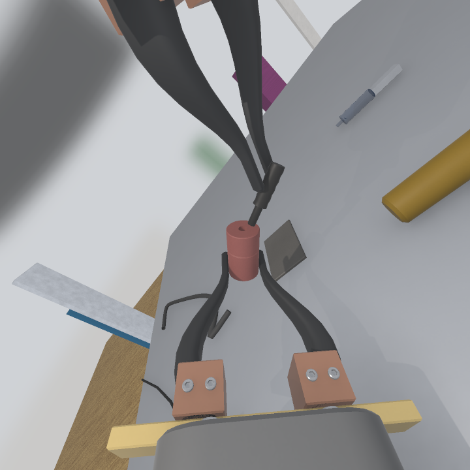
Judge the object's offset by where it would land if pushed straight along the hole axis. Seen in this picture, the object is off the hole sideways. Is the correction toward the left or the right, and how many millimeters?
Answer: Toward the left, 4.6 mm
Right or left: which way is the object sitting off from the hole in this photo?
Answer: right
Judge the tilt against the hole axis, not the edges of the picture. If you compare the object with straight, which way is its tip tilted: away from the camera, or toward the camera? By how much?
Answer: Toward the camera, 8 degrees
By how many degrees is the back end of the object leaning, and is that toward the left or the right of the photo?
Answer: 22°, toward the right.
